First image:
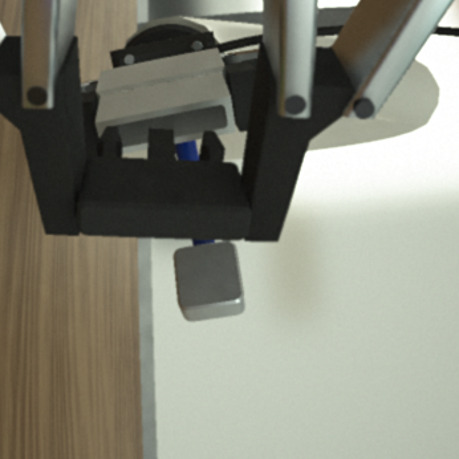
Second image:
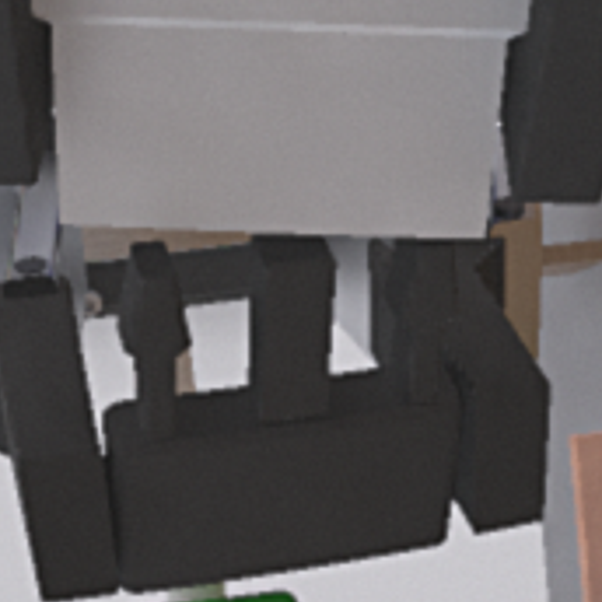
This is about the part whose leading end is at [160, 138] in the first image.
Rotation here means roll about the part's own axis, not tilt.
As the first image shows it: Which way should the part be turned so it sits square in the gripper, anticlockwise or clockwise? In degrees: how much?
2.1 deg anticlockwise
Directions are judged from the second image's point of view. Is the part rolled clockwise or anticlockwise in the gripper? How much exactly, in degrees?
2.1 deg anticlockwise
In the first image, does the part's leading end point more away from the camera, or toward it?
away
